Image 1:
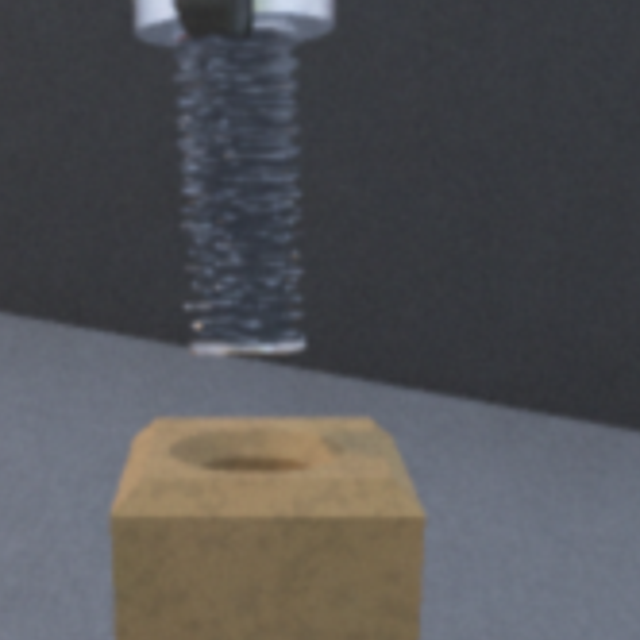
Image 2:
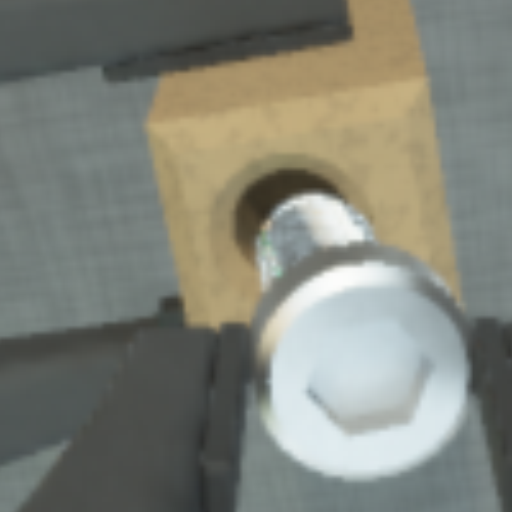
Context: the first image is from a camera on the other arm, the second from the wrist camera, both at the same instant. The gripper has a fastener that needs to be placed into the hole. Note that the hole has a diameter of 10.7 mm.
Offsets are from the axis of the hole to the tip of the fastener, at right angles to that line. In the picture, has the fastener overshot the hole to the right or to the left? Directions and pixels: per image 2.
It has overshot to the right.

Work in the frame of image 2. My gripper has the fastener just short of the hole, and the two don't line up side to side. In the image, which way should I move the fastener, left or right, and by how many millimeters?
Left, 2.1 mm

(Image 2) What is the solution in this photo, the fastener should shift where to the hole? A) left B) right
A

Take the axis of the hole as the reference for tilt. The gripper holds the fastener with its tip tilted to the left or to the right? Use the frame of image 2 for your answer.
The tip is tilted to the left.

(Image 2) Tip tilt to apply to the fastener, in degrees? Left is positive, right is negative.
-7°

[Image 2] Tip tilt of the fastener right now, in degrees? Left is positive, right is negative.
+7°

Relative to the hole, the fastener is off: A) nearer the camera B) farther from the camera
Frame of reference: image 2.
A

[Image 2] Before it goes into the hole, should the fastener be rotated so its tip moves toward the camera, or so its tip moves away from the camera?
It should be rotated so its tip moves toward the camera.

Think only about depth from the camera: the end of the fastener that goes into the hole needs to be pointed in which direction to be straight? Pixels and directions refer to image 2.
Toward the camera

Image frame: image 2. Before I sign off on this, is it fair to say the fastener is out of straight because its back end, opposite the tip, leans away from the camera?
No
